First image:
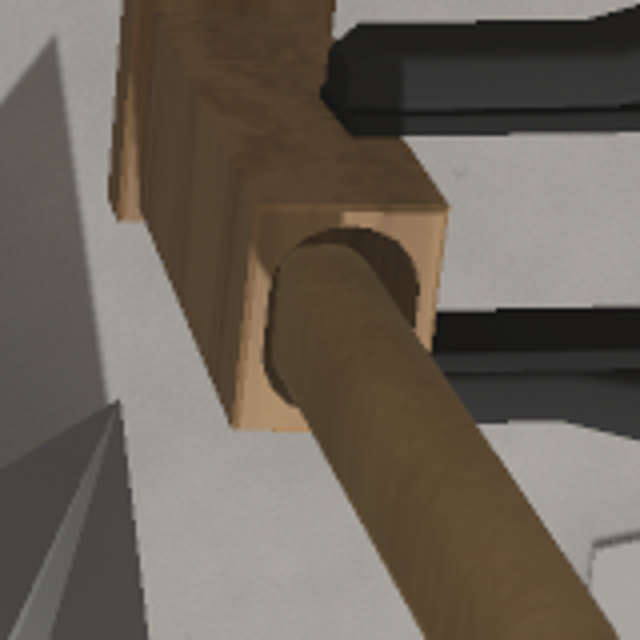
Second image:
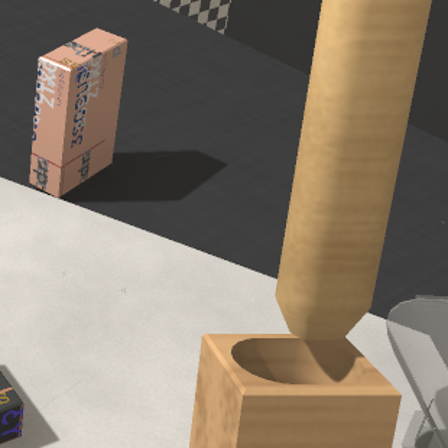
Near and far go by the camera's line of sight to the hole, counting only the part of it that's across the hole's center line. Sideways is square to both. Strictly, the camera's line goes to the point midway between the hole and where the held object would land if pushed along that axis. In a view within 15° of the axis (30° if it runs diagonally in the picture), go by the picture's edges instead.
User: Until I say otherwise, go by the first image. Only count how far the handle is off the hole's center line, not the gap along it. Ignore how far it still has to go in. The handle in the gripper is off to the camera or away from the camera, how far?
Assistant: To the camera, 4.4 mm.
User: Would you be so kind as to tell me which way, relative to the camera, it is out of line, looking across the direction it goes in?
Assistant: Toward the camera
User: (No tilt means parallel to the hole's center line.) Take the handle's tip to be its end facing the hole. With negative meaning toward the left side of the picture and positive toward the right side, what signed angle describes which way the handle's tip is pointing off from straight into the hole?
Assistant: -1.8°
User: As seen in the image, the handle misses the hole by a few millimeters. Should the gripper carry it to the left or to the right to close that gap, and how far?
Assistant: To the right, 1.0 mm
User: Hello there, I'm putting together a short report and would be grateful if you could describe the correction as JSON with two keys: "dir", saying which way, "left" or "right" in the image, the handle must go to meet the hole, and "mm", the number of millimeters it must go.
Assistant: {"dir": "right", "mm": 1.0}
